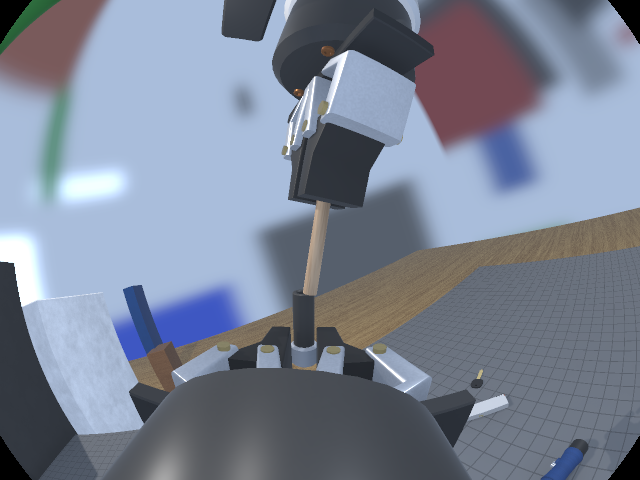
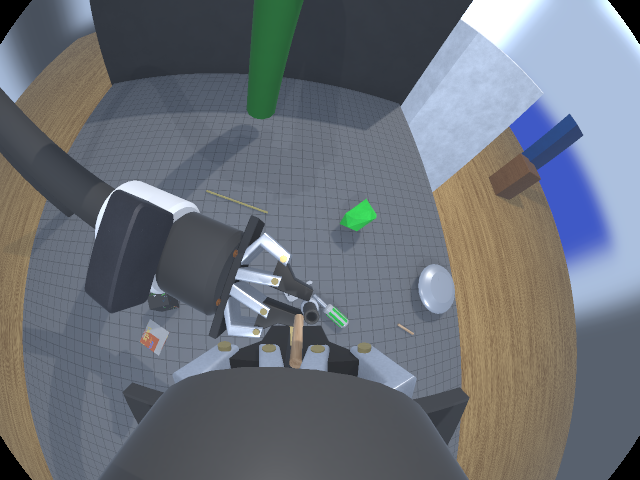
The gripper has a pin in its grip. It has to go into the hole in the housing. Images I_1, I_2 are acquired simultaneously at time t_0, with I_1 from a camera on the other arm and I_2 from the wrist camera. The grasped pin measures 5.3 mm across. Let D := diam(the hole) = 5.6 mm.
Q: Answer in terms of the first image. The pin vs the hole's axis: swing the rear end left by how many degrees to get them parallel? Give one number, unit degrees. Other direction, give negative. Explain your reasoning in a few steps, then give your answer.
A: Leading end at (309, 293)
30 mm back along its center line: (321, 215)
If it were straight, that would be at (309, 214)
The difference has a component of 11.8 px right
At about 2.67 px/mm, that's 11.8 / 2.67 = 4.4 mm
Its rear end leans asin(4.4 / 30) = 8° that way, so its leading end points left
Final answer: +8

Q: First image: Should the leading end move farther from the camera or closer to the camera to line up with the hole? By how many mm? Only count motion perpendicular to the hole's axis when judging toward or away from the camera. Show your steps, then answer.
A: The first image: leading end at (309, 293), hole at (303, 291)
The second image: leading end at (299, 318), hole at (311, 317)
Let g be the gap along the axis, d the offset away from the first image's camera, and s the offset to the right in the first image
s ≈ 2.5 mm
In the first image it looks -0.7 mm out along the axis: 0.97 g + 0.26 d = -0.7
In the second image it looks -7.1 mm across the axis (right is positive): 0.86 d - 0.5 s = -7.1
Solving: g = 1.1 mm, d = -6.8 mm
Final answer: 6.8 mm farther

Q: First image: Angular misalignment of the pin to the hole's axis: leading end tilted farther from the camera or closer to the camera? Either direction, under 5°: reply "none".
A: none

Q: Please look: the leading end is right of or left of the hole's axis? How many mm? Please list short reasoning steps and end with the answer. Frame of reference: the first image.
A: Leading end at (309, 293), hole at (303, 291)
Gap along the axis ≈ 1.1 mm
Pushed straight in, it lands at (309, 296)
Its miss has a component of 6.4 px right
Scale that way ≈ 2.51 px/mm
Offset = 6.4 / 2.51 = 2.5 mm
Final answer: 2.5 mm right
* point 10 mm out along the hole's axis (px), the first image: (303, 268)
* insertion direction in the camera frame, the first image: [0.00, 1.00, 0.04]
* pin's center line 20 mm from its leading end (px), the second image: (298, 333)
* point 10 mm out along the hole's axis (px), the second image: (312, 321)
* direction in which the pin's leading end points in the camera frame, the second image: [-0.06, -0.07, 1.00]
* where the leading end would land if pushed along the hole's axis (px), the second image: (299, 317)
